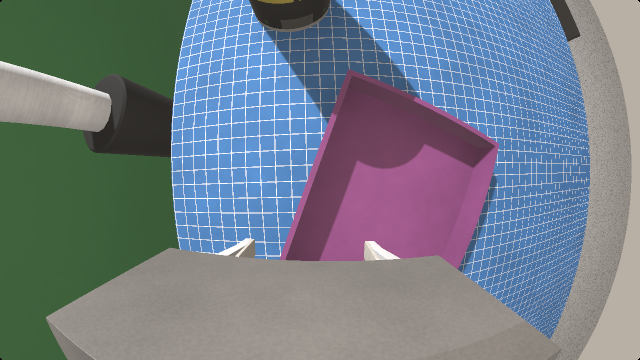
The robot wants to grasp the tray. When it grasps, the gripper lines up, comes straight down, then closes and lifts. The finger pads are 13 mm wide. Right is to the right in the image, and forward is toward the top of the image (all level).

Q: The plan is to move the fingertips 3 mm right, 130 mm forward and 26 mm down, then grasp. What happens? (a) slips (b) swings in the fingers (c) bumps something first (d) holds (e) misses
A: c
